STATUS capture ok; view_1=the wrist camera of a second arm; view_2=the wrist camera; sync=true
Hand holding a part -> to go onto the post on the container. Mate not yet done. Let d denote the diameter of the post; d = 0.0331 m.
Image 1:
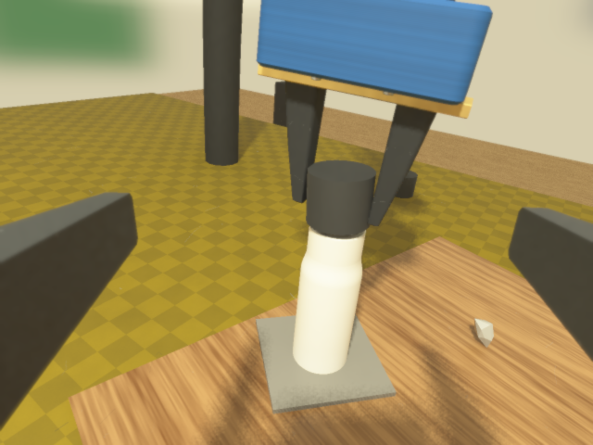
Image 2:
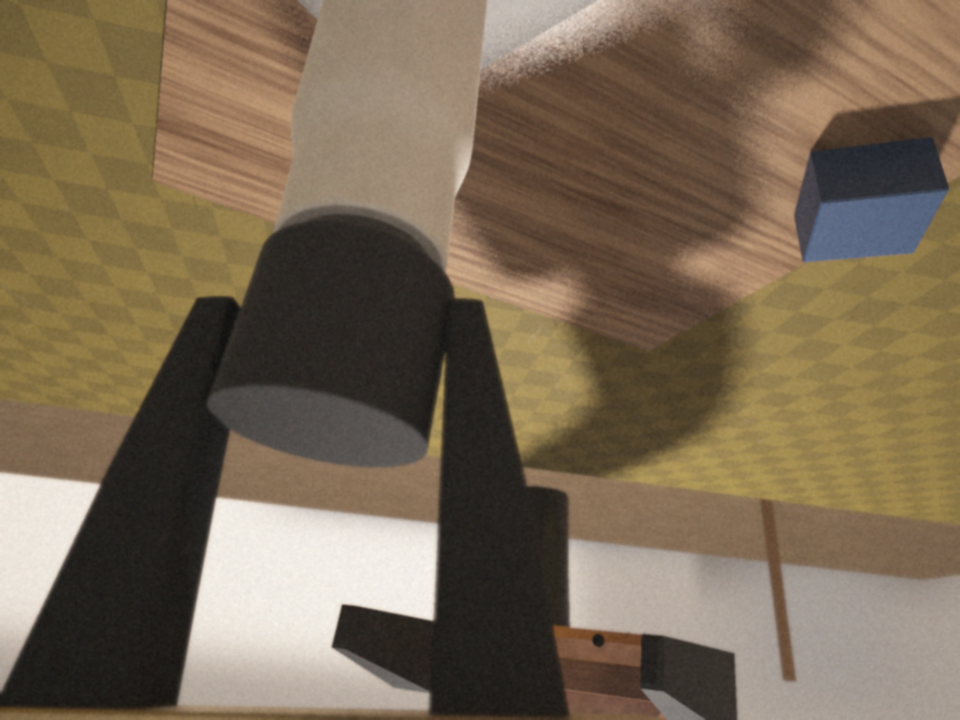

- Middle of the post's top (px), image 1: [337, 225]
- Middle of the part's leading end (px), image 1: [337, 220]
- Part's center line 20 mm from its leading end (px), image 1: [340, 188]
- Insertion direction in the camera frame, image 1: [-0.08, 0.89, 0.46]
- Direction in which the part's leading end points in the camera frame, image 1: [-0.02, 0.90, 0.44]
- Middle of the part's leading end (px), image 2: [359, 282]
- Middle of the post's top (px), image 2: [360, 260]
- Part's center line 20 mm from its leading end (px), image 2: [334, 376]
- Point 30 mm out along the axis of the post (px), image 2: [333, 404]
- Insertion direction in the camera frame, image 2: [0.07, -0.89, 0.45]
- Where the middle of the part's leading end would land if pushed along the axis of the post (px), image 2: [362, 265]
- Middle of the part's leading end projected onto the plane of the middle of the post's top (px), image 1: [337, 227]

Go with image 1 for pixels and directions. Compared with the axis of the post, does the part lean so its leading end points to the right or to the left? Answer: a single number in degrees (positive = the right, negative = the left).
4

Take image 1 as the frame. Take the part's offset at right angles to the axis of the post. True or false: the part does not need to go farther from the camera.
False

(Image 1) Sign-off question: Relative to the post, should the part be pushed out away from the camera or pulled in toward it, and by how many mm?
Out away from the camera, 1.6 mm

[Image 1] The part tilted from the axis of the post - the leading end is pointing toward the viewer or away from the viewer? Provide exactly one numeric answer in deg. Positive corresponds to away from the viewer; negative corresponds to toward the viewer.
-1

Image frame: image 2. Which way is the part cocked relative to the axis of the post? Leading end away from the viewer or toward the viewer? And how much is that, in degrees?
Toward, 1°
